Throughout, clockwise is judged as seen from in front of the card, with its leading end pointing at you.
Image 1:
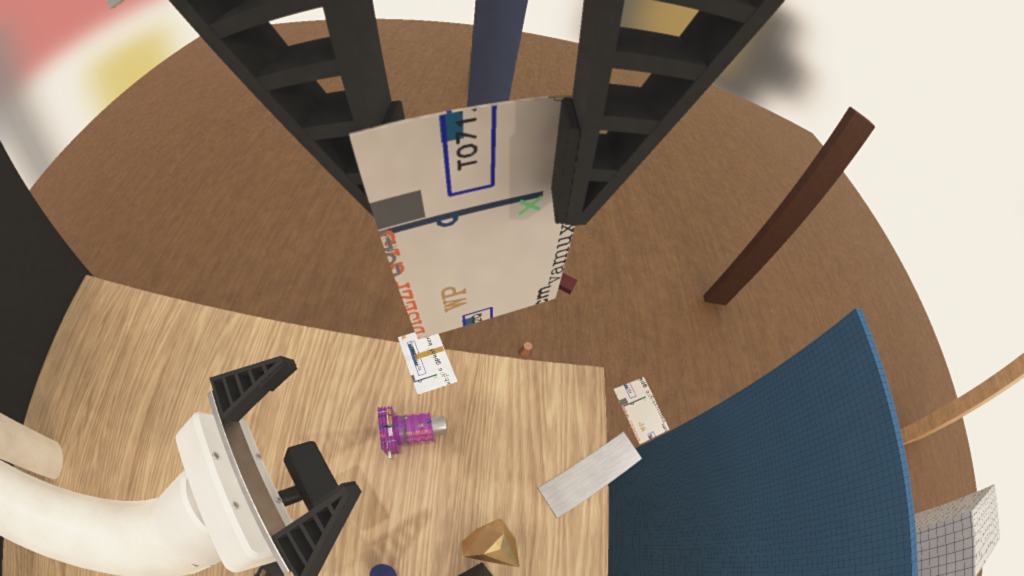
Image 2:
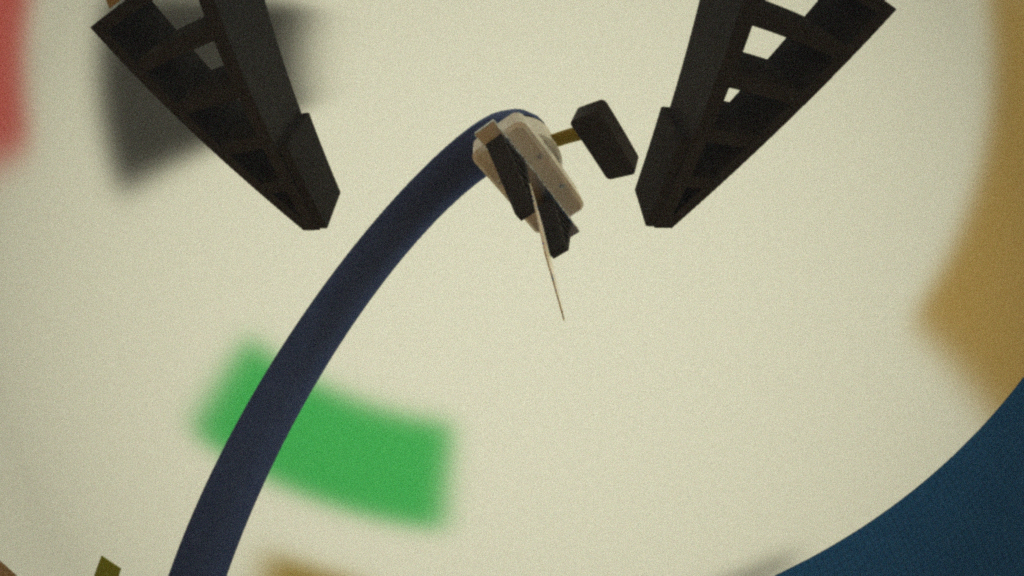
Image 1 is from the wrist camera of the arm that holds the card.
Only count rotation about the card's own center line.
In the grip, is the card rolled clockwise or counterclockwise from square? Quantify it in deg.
20° clockwise
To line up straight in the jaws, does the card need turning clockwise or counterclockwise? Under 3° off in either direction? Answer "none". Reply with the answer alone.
counterclockwise
